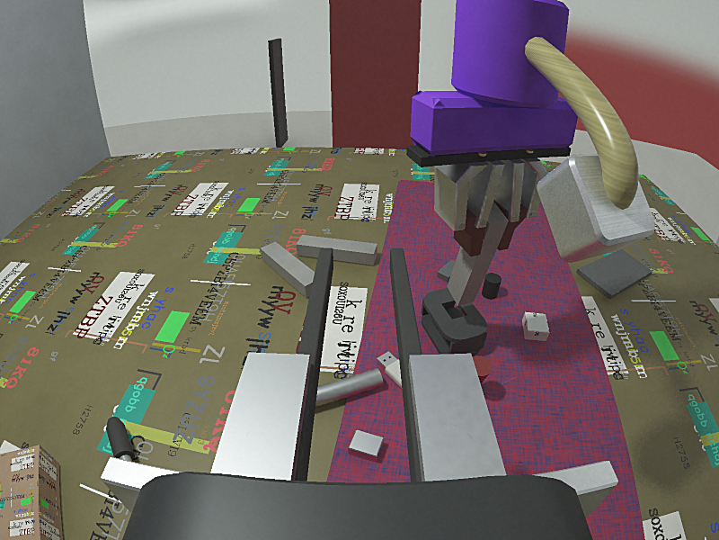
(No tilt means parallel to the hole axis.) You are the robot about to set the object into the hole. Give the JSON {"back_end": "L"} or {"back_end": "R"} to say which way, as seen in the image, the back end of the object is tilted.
{"back_end": "R"}
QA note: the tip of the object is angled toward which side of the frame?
Left
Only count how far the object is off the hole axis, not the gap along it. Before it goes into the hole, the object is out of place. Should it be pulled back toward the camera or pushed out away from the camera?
Pushed out
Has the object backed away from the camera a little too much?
No
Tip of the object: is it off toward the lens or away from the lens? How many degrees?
Away from the lens, 11°
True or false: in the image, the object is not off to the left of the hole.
True
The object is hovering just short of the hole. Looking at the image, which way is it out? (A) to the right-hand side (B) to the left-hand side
A
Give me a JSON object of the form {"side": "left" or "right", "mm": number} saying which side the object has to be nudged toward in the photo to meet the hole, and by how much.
{"side": "left", "mm": 2}
